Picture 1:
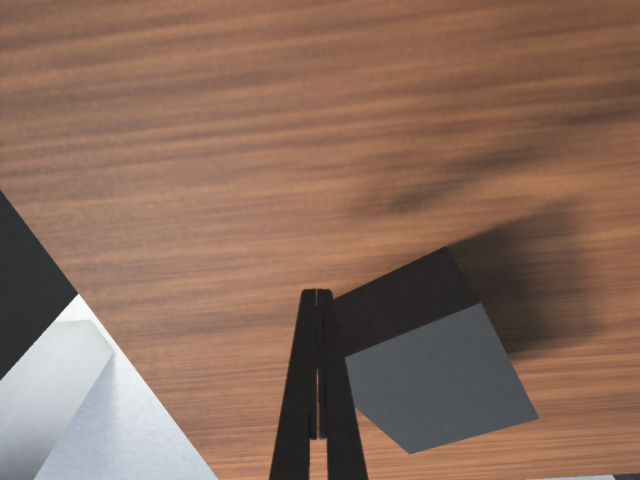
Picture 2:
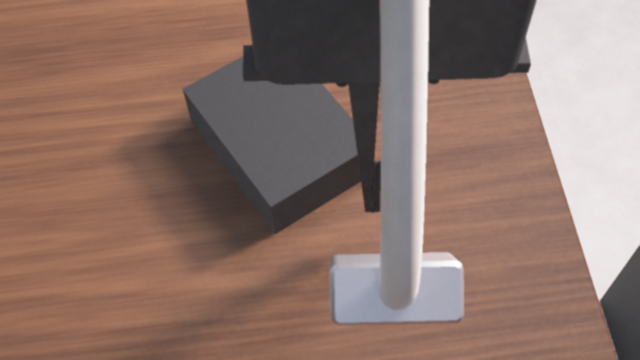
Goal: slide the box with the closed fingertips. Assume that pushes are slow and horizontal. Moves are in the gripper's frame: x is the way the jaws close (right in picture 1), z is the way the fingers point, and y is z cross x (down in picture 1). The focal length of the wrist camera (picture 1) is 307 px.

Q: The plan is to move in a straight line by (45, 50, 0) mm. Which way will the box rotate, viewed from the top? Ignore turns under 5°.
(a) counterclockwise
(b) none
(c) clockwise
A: b

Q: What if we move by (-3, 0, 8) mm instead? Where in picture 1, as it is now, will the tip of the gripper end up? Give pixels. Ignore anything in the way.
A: (309, 277)

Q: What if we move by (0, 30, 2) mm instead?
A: (317, 345)

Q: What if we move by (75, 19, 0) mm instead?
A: (521, 328)
